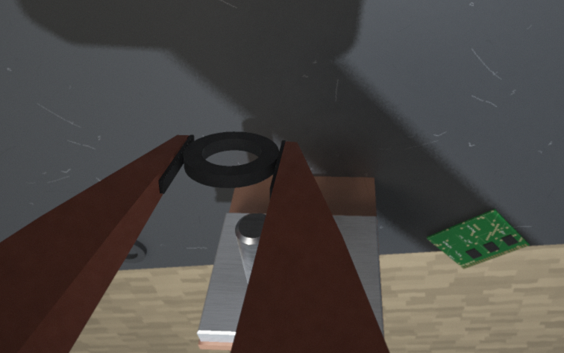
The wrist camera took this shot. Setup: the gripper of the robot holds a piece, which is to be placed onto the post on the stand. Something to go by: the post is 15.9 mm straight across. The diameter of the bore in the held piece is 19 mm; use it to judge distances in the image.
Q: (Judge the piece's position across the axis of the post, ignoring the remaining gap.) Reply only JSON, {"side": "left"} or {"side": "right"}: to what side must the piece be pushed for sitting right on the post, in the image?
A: {"side": "right"}
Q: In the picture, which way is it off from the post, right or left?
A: left
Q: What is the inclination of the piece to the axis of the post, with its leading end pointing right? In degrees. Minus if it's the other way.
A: -9
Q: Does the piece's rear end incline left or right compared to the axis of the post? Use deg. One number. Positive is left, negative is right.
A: -9
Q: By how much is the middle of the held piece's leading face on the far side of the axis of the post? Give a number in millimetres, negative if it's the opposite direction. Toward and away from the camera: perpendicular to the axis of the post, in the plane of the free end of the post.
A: -8.5
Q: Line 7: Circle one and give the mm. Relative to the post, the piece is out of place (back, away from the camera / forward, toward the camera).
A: Forward, toward the camera, 8.5 mm
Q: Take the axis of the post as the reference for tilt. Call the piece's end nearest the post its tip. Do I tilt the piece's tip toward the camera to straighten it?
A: No.
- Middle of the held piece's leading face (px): (232, 163)
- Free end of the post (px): (253, 225)
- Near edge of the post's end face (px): (256, 237)
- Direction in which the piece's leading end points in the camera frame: [-0.05, 0.91, 0.42]
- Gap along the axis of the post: 47.0 mm
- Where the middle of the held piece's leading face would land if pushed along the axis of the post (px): (249, 244)
